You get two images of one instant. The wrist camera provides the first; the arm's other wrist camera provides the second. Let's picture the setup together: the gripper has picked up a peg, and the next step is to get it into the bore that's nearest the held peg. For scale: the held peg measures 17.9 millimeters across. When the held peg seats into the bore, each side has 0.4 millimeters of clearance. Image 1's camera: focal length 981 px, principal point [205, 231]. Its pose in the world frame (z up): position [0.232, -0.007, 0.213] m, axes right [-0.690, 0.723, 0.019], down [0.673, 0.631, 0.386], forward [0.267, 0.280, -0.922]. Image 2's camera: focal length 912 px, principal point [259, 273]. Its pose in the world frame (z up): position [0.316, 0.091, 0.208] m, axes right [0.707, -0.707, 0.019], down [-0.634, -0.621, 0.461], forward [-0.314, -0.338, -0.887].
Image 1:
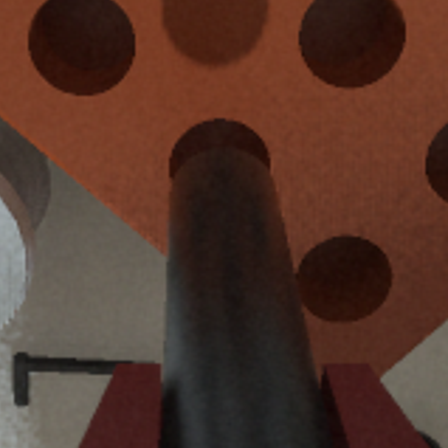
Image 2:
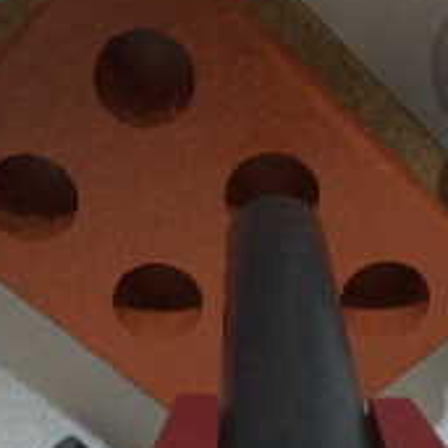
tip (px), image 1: [223, 197]
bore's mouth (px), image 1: [219, 168]
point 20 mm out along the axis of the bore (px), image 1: [223, 207]
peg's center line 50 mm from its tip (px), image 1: [238, 362]
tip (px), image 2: [275, 241]
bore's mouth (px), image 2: [272, 197]
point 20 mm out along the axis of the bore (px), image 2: [276, 241]
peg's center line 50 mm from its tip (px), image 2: [289, 393]
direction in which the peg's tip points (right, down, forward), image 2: [-0.02, -0.42, 0.91]
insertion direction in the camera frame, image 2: [-0.02, -0.46, 0.89]
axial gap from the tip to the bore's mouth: 18.1 mm
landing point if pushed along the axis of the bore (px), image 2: [272, 202]
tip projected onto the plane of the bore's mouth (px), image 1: [219, 162]
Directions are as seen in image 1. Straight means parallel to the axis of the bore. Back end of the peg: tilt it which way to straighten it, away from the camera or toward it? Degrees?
Toward the camera, 2.4°
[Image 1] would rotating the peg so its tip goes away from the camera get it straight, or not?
yes
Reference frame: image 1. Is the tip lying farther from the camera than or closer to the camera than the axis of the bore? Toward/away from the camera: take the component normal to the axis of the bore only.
closer
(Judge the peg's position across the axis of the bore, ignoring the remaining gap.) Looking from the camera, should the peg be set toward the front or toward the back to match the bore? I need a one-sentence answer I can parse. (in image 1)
It should be set toward the back.
